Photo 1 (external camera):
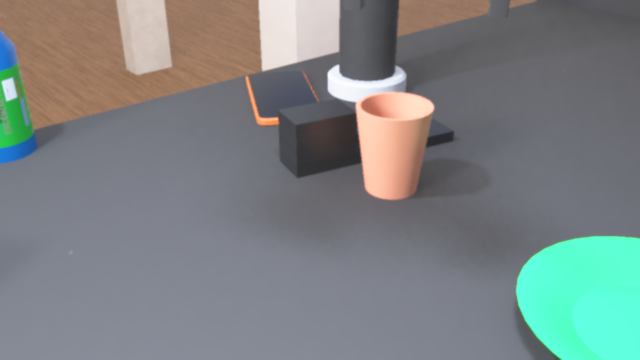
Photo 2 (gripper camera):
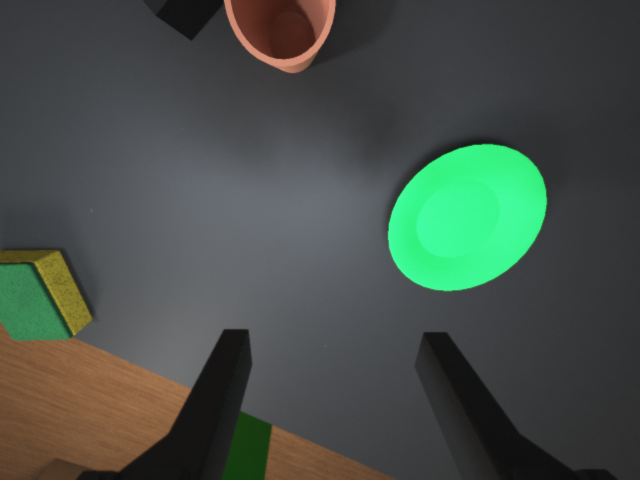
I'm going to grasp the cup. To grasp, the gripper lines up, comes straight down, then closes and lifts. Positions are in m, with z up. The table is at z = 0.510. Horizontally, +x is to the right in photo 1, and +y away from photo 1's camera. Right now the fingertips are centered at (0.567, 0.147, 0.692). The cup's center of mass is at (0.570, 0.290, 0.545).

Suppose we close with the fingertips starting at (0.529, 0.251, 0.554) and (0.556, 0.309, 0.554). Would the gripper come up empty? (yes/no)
yes
